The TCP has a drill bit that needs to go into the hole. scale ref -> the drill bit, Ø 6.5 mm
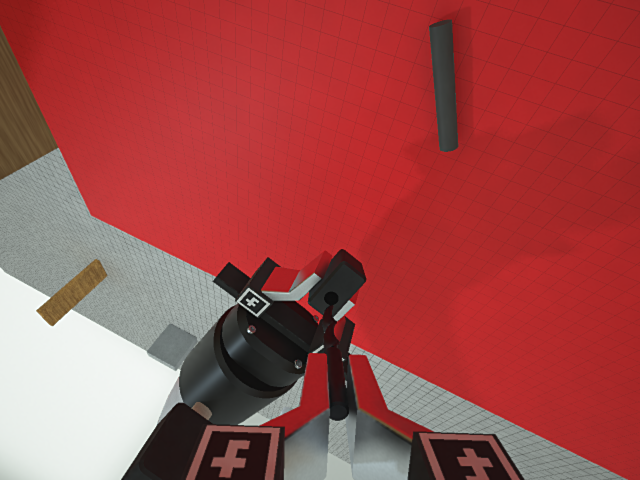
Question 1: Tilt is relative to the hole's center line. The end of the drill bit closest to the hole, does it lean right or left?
It leans left.
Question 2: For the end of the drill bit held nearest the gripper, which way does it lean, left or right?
right
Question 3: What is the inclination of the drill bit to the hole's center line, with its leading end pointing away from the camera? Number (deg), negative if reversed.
0
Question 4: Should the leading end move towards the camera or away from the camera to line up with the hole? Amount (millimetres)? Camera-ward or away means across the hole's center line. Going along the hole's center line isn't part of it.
1 mm towards
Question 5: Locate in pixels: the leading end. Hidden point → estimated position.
[328, 310]
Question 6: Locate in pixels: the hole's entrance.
[331, 298]
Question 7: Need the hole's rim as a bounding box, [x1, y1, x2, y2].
[324, 291, 338, 305]
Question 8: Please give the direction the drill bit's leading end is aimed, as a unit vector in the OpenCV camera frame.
[0.01, -0.24, 0.97]
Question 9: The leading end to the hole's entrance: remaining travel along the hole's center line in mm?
10 mm
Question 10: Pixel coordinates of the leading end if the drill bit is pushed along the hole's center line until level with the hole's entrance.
[328, 301]
